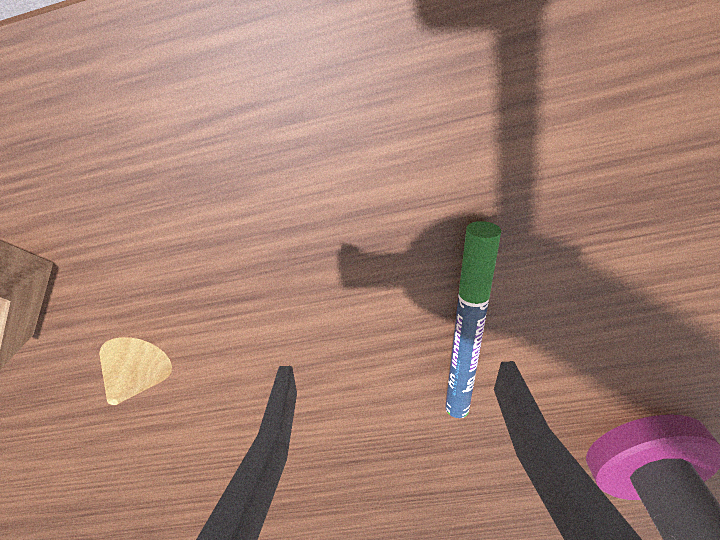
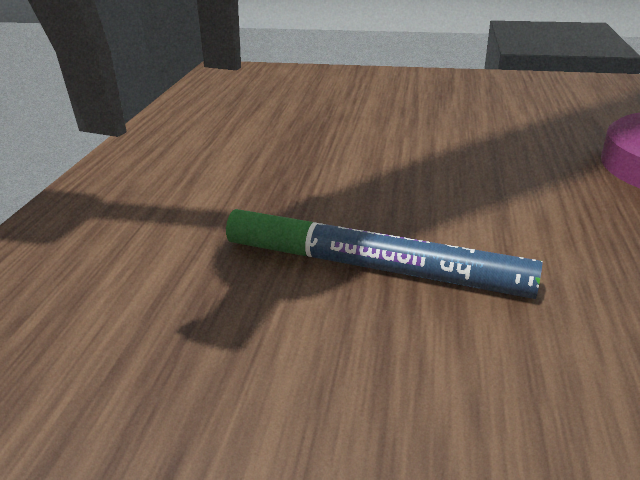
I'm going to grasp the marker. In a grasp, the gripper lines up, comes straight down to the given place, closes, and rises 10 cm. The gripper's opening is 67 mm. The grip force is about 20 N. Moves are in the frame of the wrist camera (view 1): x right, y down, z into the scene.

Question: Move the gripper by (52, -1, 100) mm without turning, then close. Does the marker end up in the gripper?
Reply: Yes

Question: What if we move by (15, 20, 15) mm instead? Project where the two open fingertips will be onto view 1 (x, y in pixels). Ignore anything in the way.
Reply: (342, 423) and (524, 419)

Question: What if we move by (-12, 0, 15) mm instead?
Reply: (268, 369) and (449, 365)

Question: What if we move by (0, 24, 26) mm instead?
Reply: (305, 422) and (474, 419)

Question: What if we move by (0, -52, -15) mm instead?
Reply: (286, 219) and (514, 213)

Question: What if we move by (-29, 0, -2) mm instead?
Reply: (206, 382) and (411, 378)

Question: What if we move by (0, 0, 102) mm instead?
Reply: (323, 332) and (436, 329)

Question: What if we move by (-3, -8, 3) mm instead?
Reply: (288, 354) and (485, 350)
